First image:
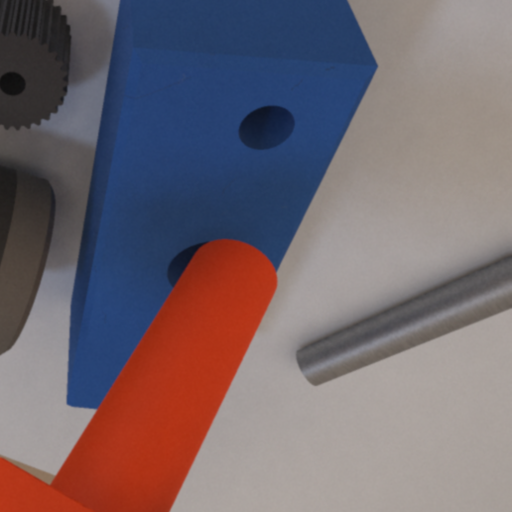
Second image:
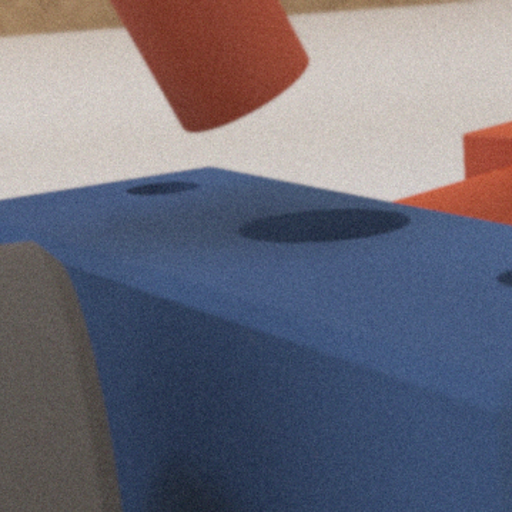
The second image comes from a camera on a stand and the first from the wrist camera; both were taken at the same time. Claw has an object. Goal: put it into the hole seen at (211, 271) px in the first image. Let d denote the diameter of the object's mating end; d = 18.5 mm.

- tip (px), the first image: (233, 274)
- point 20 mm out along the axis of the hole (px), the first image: (219, 335)
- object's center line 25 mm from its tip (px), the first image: (191, 350)
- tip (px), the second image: (245, 92)
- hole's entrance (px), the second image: (323, 225)
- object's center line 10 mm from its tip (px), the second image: (208, 25)
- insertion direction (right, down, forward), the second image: [0.08, 0.97, 0.24]
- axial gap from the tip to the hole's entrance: 15.4 mm
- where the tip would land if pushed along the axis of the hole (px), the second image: (253, 211)
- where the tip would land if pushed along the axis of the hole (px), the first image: (225, 225)
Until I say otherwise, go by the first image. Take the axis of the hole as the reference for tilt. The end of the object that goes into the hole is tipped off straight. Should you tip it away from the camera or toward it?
toward
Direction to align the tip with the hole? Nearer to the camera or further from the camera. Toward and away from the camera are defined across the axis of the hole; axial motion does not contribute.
further
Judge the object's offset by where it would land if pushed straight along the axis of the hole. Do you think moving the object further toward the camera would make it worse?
Yes
